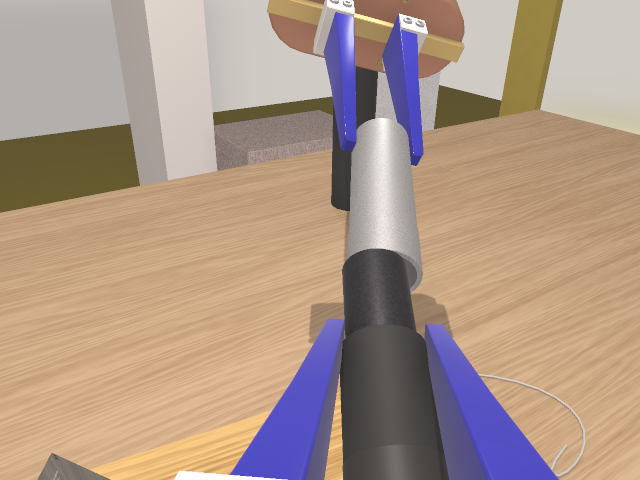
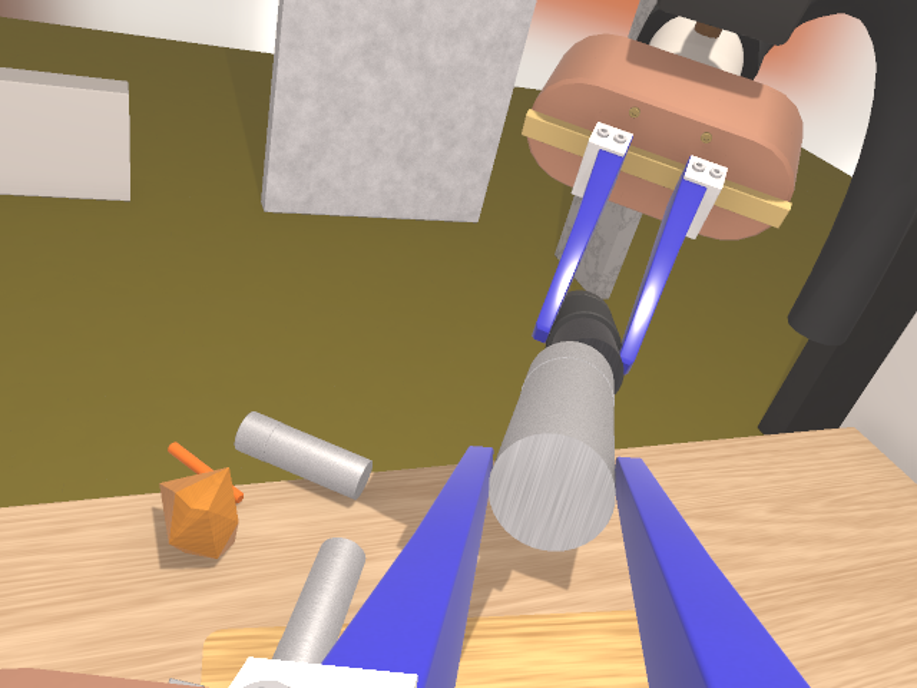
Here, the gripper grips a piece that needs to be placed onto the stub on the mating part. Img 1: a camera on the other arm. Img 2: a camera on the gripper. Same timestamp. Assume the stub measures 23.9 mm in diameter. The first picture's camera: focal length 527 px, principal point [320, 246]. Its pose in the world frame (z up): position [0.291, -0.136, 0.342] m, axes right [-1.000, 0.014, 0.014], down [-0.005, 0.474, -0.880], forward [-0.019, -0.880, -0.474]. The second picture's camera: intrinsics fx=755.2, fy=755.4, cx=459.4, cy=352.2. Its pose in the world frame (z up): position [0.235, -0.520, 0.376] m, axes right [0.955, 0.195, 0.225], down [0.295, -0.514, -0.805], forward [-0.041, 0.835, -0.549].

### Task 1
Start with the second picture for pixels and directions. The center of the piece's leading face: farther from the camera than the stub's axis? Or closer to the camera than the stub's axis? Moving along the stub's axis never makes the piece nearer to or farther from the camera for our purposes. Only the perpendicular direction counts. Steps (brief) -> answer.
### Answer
The second picture: leading end at [570, 382], stub at [587, 372]
The first picture: leading end at [384, 276], stub at [374, 270]
Let g be the gap along the axis, d the offset away from the second picture's camera, and s the offset to the right in the second picture
s ≈ -6.2 mm
In the second picture it looks 2.4 mm out along the axis: 0.27 g + 0.96 d + 0.04 s = 2.4
In the first picture it looks -2.8 mm out along the axis: 0.76 g - 0.54 d + 0.37 s = -2.8
Solving: g = 1.1 mm, d = 2.5 mm
Answer: farther
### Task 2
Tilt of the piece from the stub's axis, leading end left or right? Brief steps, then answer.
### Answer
Leading end at [570, 382]
50 mm back along its center line: [561, 433]
If it were straight, that would be at [574, 434]
The difference has a component of 13.1 px left
At about 3.72 px/mm, that's 13.1 / 3.72 = 3.5 mm
Its tail end leans asin(3.5 / 50) = 4° that way, so its leading end points right
Answer: right
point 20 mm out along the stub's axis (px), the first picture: [370, 232]
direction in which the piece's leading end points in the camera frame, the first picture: [-0.06, 0.71, -0.70]
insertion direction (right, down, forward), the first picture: [0.01, 0.72, -0.69]
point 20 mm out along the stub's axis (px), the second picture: [590, 389]
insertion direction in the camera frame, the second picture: [0.12, -0.24, 0.96]
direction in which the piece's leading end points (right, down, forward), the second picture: [0.19, -0.24, 0.95]
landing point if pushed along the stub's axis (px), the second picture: [569, 382]
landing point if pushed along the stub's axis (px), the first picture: [384, 278]
